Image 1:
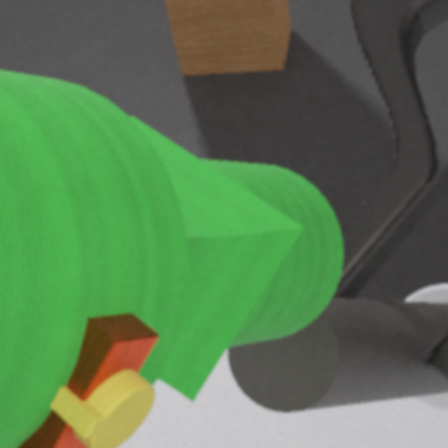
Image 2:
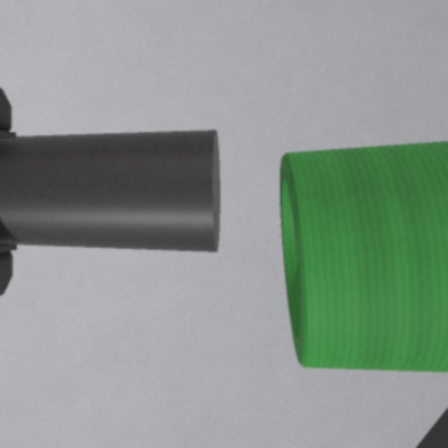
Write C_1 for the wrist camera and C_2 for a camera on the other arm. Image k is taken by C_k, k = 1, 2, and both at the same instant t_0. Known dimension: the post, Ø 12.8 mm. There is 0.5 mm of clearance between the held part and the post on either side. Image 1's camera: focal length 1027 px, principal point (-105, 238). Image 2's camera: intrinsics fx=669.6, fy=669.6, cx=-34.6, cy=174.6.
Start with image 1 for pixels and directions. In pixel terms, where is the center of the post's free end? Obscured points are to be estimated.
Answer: (280, 354)

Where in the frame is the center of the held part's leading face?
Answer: (255, 252)

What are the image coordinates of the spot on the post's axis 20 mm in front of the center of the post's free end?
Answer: (184, 358)

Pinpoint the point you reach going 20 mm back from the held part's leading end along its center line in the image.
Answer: (156, 256)

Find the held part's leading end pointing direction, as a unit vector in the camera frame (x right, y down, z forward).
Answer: [0.71, -0.01, 0.71]

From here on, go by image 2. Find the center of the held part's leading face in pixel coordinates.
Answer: (290, 258)

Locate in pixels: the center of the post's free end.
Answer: (216, 190)

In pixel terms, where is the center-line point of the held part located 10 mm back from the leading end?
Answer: (424, 255)

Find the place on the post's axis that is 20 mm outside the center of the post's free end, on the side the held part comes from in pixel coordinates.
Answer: (447, 191)

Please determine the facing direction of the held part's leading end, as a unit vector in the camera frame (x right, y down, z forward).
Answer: [-0.93, 0.07, 0.36]

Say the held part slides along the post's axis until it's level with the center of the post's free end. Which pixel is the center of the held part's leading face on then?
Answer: (211, 255)

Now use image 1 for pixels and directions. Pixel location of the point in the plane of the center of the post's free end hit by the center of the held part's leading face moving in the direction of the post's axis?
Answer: (284, 255)

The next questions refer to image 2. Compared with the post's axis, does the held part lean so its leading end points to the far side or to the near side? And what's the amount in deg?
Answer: 2 deg to the near side

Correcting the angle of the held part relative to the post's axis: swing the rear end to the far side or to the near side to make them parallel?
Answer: Near side

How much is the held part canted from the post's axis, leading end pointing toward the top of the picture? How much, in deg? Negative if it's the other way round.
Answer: -4

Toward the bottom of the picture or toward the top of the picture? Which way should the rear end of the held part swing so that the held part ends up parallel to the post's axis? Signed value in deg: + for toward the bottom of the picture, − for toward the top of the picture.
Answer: 4

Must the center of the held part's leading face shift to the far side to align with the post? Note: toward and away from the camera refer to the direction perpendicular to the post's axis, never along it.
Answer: Yes

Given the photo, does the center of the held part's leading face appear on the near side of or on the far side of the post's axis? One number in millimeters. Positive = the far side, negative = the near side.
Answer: -9
